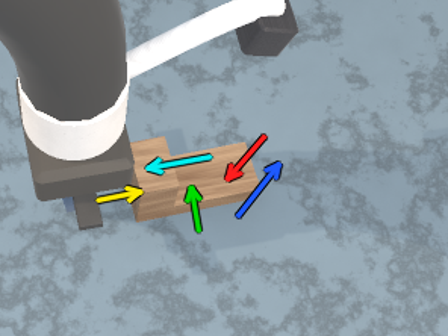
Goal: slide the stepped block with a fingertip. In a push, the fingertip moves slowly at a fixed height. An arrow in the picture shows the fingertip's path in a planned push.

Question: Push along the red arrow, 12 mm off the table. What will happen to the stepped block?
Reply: It slides, and turns clockwise by about 10° (seen from above).
